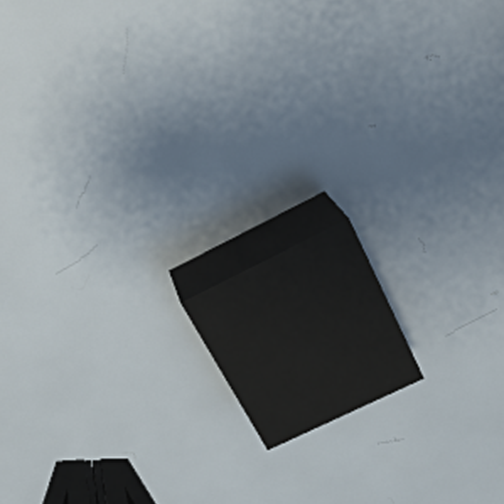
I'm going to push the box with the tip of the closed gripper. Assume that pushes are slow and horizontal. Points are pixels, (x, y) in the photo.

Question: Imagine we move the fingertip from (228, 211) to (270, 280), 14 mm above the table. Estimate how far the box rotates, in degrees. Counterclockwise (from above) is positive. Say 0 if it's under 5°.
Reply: 0
